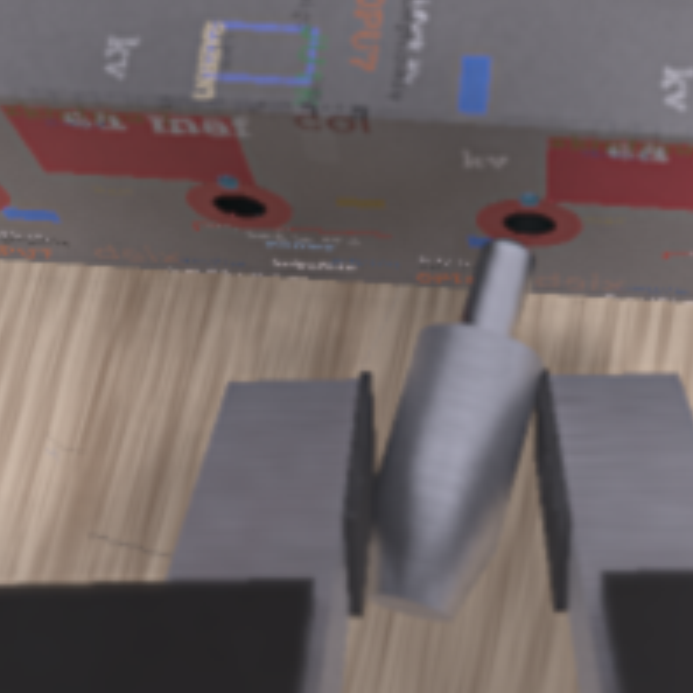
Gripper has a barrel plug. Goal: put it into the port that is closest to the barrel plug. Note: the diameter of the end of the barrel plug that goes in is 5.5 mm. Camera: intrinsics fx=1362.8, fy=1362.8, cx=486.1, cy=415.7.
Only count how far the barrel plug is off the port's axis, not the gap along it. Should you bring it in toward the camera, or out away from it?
Out away from it

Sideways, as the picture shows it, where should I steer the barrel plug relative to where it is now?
Further right

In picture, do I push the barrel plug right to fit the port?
Yes

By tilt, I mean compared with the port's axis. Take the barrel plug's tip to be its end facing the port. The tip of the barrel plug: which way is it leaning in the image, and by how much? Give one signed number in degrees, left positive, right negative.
-10°
